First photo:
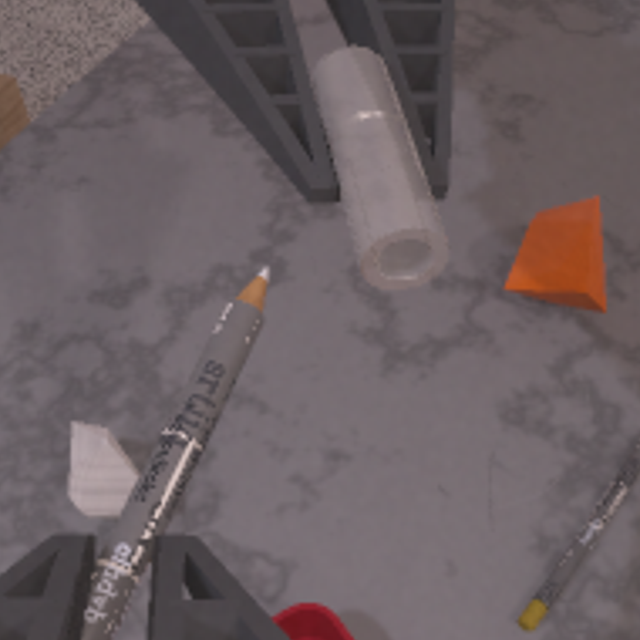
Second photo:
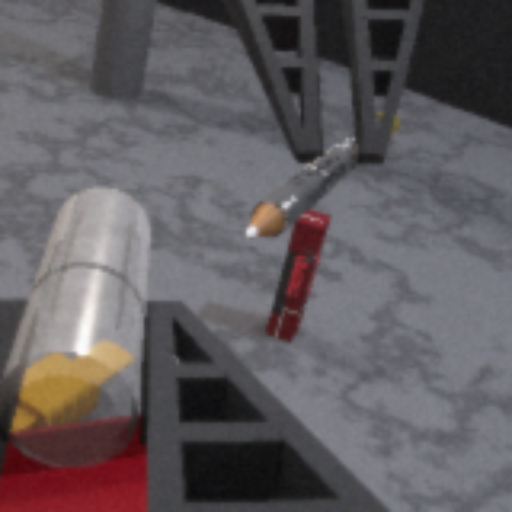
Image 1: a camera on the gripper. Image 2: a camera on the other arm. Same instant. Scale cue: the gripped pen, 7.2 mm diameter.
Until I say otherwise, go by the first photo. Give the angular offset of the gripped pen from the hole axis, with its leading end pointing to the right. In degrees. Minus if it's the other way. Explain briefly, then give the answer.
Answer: Leading end at [266, 269]
50 mm back along its center line: [148, 511]
If it were straight, that would be at [303, 528]
The difference has a component of 149.4 px to the left
At about 6.72 px/mm, that's 149.4 / 6.72 = 22.2 mm
Its back end leans asin(22.2 / 50) = 26° that way, so its leading end points to the right
So: 26
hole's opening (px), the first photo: [405, 260]
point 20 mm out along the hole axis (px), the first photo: [429, 349]
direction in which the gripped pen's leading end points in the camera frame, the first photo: [0.40, -0.79, 0.46]
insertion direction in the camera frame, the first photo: [-0.05, -0.83, 0.55]
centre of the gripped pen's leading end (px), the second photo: [247, 236]
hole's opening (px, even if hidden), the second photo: [102, 232]
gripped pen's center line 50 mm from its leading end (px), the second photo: [329, 169]
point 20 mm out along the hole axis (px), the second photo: [110, 192]
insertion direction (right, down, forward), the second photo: [-0.05, 0.31, -0.95]
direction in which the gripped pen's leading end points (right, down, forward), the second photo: [-0.49, 0.22, -0.84]
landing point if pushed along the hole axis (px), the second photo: [247, 237]
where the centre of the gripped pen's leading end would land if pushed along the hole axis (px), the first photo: [266, 266]
